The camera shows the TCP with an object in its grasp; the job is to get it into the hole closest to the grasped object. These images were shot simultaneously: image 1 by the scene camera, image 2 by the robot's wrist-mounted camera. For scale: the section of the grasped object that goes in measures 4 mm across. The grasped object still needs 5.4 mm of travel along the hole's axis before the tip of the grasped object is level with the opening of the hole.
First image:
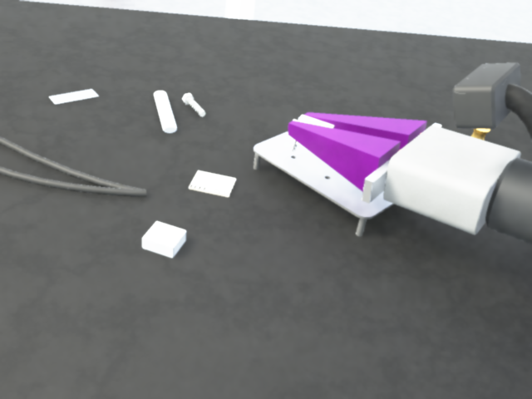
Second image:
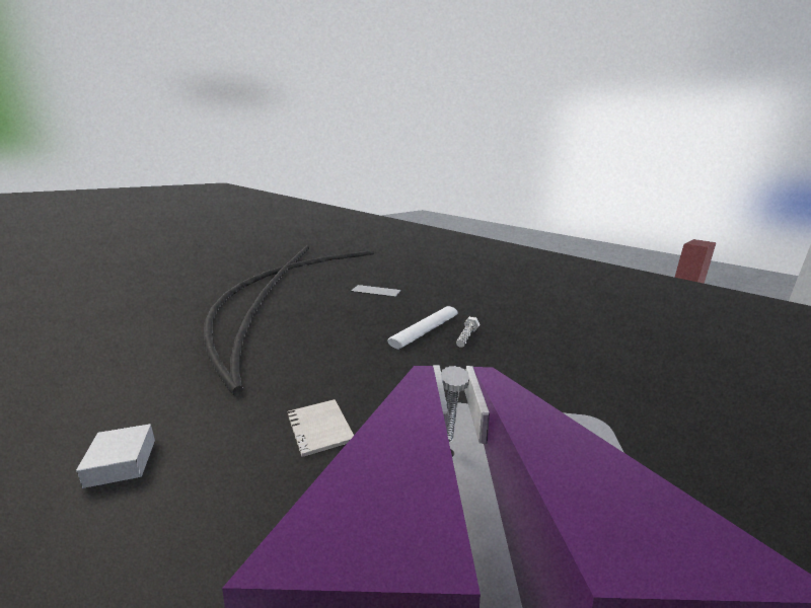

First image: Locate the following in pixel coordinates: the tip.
[292, 150]

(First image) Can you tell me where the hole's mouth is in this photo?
[293, 157]

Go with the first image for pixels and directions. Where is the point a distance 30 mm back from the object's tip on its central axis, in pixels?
[304, 121]

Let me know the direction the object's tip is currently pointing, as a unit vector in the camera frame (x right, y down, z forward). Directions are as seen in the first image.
[-0.26, 0.71, 0.65]

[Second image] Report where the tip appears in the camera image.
[448, 438]

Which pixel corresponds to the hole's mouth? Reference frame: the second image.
[447, 452]

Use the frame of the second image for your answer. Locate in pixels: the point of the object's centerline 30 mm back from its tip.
[454, 377]

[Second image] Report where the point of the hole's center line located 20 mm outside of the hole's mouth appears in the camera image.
[451, 407]

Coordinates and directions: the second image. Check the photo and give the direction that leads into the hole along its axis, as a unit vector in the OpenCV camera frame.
[-0.02, 0.93, 0.36]

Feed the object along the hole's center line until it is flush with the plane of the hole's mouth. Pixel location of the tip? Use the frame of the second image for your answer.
[447, 449]

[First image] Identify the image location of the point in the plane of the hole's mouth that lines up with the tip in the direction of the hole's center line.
[291, 156]

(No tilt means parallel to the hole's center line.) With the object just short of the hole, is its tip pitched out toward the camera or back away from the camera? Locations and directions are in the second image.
Back away from the camera

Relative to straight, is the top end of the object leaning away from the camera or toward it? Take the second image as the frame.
It leans 11 degrees toward the camera.

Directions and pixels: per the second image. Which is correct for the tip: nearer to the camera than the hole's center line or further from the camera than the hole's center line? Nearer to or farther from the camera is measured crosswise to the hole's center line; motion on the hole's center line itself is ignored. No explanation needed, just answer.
further

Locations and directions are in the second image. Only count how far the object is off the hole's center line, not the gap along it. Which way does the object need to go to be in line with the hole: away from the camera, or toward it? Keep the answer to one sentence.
It needs to go toward the camera.

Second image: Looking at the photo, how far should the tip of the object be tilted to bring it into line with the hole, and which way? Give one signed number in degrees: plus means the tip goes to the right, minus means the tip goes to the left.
2°

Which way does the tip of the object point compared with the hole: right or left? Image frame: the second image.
Left

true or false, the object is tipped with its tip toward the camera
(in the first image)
false
